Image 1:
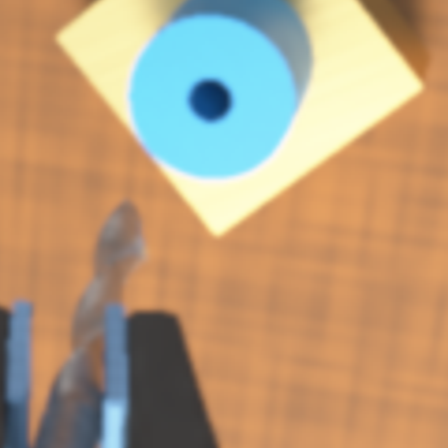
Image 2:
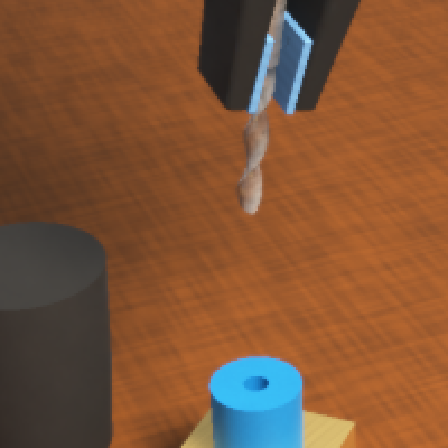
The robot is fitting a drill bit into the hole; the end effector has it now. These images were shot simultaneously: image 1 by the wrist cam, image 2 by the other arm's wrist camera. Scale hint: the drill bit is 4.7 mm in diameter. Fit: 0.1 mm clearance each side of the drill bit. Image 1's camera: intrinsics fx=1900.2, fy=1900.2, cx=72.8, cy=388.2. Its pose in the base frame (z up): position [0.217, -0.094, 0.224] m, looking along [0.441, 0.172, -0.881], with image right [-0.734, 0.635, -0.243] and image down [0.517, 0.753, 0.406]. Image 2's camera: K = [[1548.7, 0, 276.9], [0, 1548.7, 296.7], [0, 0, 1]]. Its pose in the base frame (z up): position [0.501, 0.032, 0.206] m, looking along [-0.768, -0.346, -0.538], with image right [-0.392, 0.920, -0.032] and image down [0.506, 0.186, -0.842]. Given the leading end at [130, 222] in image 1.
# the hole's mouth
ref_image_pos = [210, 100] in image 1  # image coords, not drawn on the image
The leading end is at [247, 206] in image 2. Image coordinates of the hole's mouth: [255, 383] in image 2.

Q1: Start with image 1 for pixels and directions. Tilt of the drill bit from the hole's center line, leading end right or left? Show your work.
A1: Leading end at [130, 222]
30 mm back along its center line: [72, 419]
If it were straight, that would be at [42, 356]
The difference has a component of 28.3 px right
At about 13.05 px/mm, that's 28.3 / 13.05 = 2.2 mm
Its tail end leans asin(2.2 / 30) = 4° that way, so its leading end points left
So: left

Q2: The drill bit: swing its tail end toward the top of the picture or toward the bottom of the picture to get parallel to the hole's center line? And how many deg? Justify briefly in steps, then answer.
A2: Leading end at [130, 222]
30 mm back along its center line: [72, 419]
If it were straight, that would be at [42, 356]
The difference has a component of 62.9 px toward the bottom of the picture
At about 12.18 px/mm, that's 62.9 / 12.18 = 5.2 mm
Its tail end leans asin(5.2 / 30) = 10° that way, so its leading end points toward the top of the picture
So: up, 10°
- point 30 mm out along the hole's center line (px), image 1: [152, 189]
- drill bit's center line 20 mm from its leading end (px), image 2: [258, 113]
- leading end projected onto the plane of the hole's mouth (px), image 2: [255, 383]
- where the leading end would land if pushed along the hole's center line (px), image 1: [210, 100]
